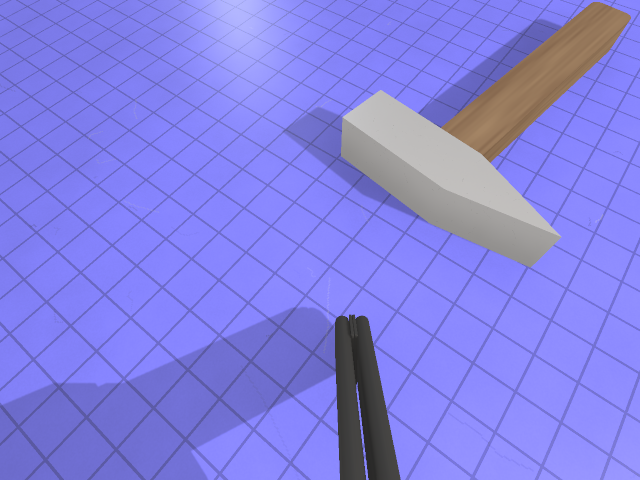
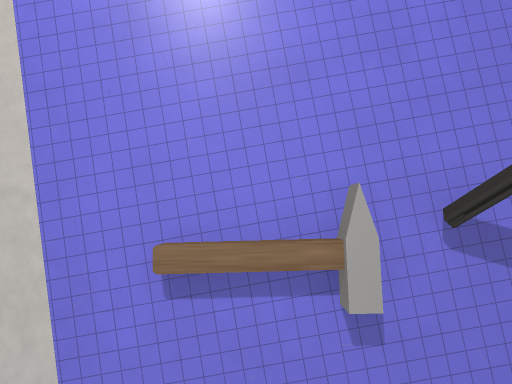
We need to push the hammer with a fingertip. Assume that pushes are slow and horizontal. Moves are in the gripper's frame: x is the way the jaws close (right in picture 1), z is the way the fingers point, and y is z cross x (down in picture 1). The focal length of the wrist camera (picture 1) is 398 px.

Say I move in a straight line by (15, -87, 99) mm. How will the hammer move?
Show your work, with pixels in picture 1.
The push goes from (351, 338) to (368, 111).
In picture 1, it goes mostly up.
The center of mass is at (436, 160). Projected to the push's height, it's at (434, 167).
The push's line passes left of the center of mass.
Pushing up, left of the center of mass, turns it clockwise.
Answer: It slides, and turns clockwise by about 30° (seen from above).

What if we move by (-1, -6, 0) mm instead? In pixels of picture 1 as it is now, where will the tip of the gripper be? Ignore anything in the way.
(349, 326)
